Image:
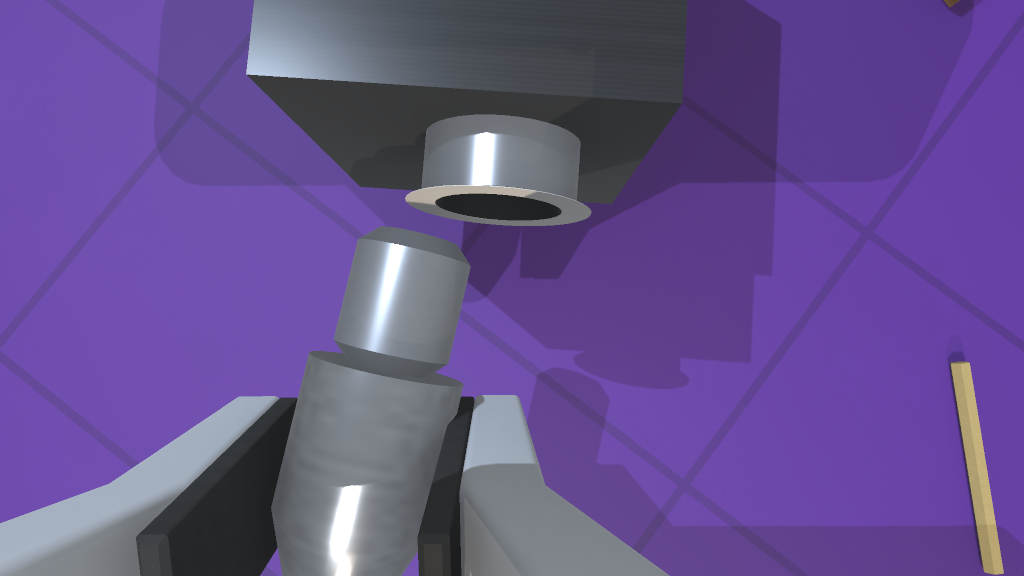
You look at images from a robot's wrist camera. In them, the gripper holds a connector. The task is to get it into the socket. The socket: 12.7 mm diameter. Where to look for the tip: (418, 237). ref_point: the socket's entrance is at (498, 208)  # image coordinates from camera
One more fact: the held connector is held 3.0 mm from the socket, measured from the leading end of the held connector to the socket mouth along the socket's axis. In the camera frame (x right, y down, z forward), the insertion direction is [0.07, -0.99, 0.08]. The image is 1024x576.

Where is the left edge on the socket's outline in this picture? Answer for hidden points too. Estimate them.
(435, 202)
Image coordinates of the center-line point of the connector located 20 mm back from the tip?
(374, 425)
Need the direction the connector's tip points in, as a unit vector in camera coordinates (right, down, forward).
[0.22, -0.97, 0.06]
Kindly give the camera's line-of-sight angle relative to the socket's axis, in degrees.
78 degrees
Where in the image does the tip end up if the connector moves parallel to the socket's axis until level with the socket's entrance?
(421, 208)
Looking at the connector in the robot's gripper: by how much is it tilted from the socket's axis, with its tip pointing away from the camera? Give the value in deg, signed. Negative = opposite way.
-2
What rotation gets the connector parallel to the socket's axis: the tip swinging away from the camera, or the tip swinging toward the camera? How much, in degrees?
away, 2 degrees
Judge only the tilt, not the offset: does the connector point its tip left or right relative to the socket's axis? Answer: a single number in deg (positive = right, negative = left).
8
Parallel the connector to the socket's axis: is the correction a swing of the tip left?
yes
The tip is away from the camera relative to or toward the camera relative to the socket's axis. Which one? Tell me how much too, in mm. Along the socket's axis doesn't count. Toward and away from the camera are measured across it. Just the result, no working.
away, 4 mm
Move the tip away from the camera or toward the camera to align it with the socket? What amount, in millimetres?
toward, 4 mm
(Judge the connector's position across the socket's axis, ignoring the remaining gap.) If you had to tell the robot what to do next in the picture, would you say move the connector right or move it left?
I'd say move it right.
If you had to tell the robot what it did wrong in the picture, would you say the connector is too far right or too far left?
I'd say it's too far left.
